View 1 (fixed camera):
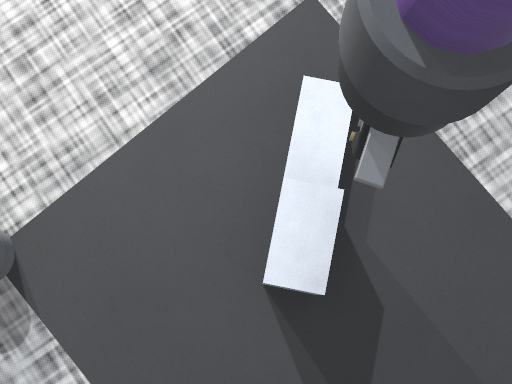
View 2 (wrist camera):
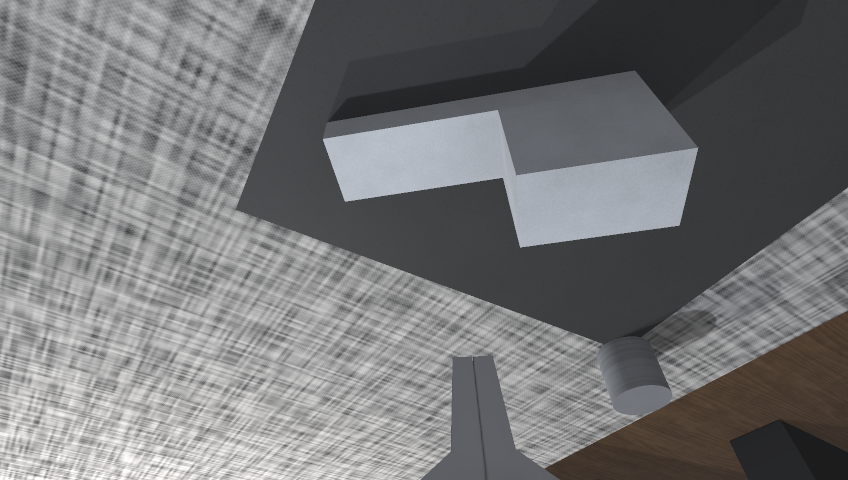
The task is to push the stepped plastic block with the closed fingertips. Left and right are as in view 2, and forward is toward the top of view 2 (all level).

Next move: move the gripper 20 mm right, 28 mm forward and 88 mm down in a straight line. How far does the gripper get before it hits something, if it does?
All the way
